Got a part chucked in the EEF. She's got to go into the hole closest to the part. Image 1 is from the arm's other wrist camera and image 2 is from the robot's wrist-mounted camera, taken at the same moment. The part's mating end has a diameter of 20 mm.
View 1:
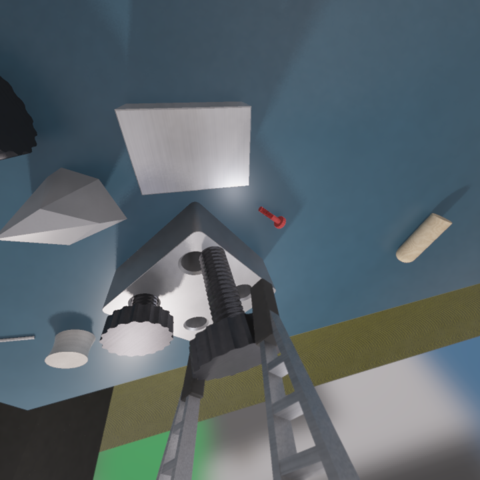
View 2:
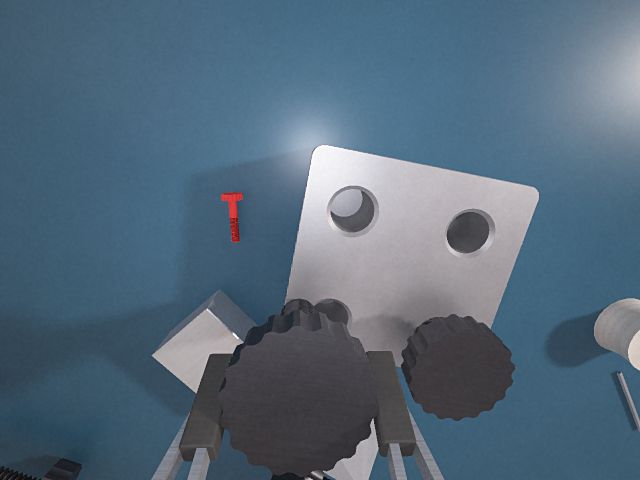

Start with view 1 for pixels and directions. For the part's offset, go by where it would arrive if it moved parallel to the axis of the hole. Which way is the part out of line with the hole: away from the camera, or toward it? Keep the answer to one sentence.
It is out of line toward the camera.

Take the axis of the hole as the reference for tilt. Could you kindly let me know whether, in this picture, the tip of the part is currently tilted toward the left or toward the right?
The tip is tilted toward the left.

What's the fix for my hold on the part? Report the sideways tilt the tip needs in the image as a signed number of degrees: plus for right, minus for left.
5°

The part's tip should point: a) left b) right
b

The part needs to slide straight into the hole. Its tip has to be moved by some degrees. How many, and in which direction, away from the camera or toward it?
7 degrees, away from the camera.

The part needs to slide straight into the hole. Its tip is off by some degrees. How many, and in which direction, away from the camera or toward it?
7 degrees, toward the camera.

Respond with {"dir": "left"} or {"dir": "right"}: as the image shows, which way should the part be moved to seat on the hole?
{"dir": "left"}

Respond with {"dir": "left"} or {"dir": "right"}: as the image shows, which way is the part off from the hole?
{"dir": "right"}
